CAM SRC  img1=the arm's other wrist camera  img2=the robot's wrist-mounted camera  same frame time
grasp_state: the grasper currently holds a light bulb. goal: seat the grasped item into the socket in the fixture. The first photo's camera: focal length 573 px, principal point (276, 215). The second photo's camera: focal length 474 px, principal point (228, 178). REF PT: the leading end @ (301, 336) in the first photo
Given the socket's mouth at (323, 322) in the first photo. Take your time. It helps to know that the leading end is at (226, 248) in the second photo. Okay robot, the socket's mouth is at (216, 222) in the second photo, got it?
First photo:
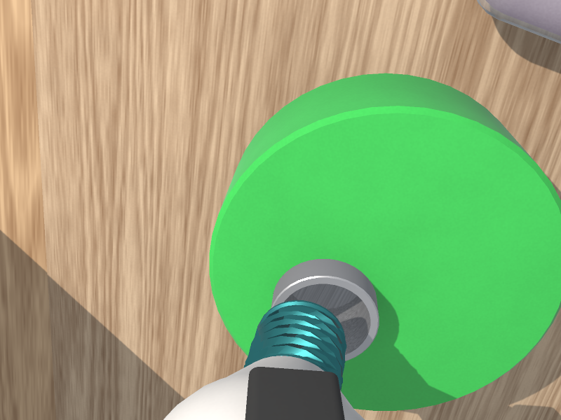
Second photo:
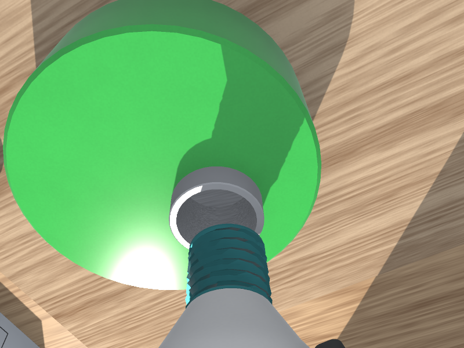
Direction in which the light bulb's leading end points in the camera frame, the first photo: [0.17, -0.40, 0.90]
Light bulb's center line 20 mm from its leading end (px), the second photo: (228, 298)
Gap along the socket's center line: 7.5 mm
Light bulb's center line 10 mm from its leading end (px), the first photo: (296, 358)
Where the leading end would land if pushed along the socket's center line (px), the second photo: (226, 233)
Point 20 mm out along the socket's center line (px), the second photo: (216, 264)
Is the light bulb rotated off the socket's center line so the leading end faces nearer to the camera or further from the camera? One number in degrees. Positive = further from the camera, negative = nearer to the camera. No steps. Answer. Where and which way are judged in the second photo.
-5
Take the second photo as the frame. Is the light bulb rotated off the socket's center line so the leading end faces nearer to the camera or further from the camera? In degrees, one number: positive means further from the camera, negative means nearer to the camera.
-5
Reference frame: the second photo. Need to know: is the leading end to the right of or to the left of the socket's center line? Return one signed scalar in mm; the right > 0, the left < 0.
3.3
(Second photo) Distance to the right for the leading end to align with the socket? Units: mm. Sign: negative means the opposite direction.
-3.3
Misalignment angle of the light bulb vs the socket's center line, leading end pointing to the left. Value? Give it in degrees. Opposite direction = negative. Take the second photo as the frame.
1
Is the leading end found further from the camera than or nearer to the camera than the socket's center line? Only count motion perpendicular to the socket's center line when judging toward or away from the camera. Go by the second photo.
Further
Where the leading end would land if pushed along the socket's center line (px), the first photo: (302, 320)
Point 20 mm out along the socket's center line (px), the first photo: (323, 368)
